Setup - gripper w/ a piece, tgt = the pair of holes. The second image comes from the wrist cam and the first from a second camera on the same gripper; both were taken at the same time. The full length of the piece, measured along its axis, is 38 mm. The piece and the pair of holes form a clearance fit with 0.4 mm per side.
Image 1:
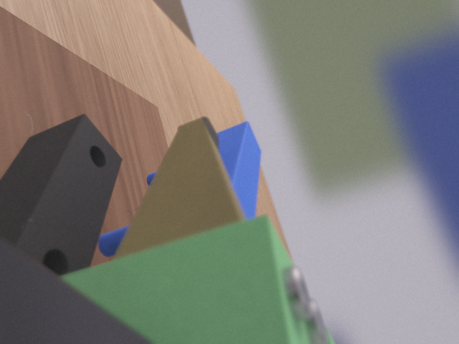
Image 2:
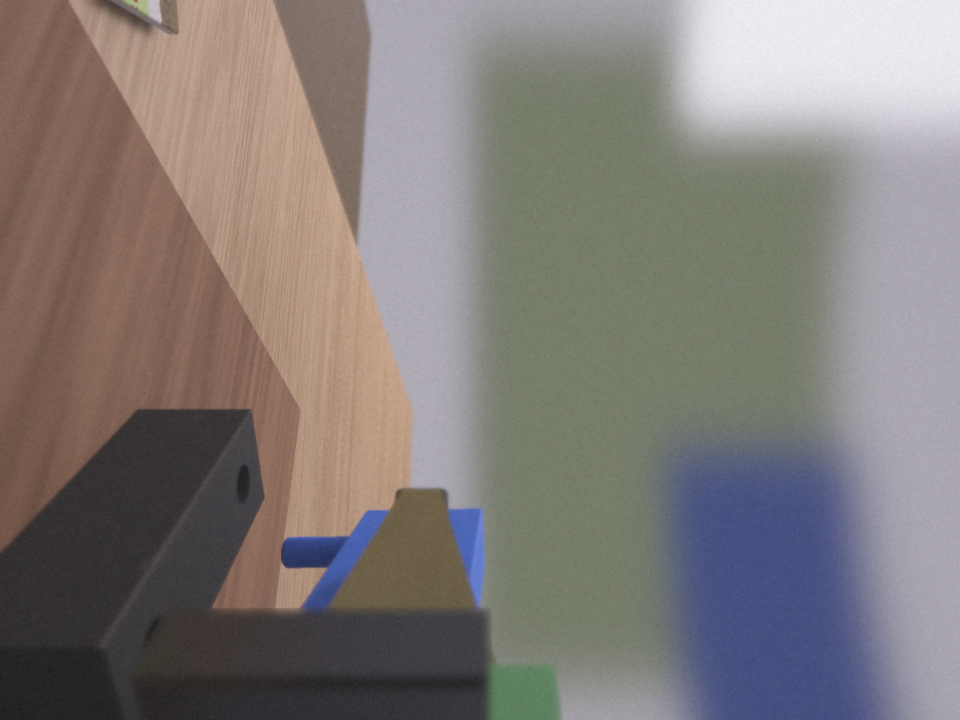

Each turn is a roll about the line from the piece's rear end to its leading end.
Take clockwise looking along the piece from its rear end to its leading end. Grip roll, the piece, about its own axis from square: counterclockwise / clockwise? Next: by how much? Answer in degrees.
18.6° clockwise
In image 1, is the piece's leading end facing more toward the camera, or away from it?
away
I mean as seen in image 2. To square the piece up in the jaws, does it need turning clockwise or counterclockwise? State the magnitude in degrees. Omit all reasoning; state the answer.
18.6° counterclockwise
